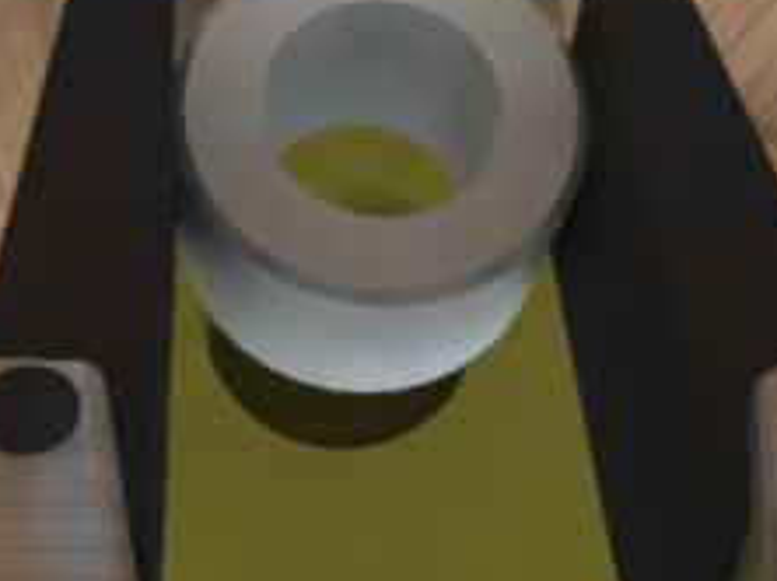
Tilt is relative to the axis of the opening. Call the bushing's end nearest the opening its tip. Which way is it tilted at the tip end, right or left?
left

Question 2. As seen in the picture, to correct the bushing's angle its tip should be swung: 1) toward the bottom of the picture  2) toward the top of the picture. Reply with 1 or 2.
2

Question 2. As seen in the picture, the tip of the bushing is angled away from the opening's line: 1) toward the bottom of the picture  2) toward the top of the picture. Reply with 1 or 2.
1

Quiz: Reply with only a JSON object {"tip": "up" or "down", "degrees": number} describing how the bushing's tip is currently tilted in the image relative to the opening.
{"tip": "down", "degrees": 7}

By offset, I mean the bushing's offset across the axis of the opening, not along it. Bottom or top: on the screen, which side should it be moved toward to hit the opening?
top

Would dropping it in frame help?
No

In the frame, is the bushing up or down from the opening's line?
It's down from the line in the frame.
